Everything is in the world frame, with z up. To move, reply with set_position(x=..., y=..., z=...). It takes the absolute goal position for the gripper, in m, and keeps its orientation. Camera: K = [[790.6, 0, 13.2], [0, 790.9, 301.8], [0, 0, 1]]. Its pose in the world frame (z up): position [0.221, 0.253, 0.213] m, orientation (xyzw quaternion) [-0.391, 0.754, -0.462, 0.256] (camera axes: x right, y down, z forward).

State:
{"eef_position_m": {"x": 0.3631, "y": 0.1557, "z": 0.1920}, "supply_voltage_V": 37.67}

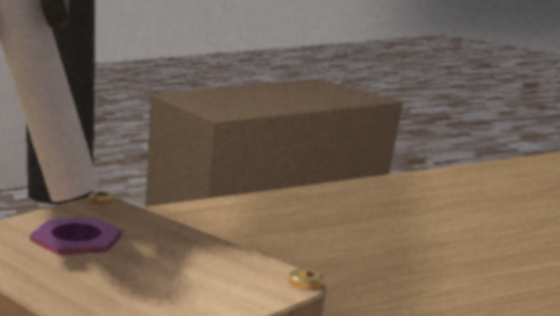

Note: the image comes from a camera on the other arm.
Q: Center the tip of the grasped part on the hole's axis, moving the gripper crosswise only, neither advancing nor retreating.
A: set_position(x=0.3595, y=0.1582, z=0.1920)
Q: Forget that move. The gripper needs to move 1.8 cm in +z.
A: set_position(x=0.3631, y=0.1557, z=0.2100)
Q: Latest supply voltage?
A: 37.67 V
